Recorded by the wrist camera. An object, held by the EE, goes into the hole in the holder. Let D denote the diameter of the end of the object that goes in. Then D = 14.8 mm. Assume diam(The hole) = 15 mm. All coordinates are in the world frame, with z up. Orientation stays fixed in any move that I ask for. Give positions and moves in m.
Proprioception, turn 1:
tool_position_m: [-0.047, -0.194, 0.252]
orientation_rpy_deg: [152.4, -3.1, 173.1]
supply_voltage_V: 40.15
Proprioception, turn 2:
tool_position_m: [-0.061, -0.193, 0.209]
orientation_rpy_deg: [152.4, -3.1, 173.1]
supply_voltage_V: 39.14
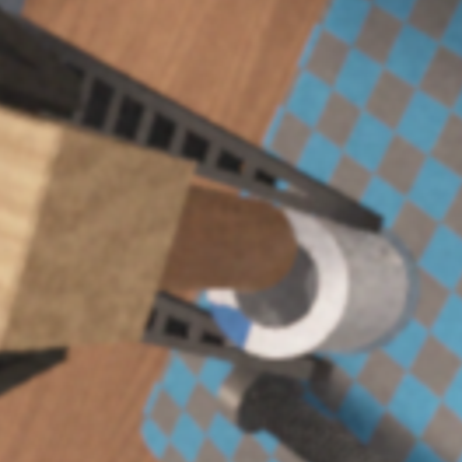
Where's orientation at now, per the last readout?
[152.4, -3.1, 173.1]
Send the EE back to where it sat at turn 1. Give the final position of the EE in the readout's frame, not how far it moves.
[-0.047, -0.194, 0.252]
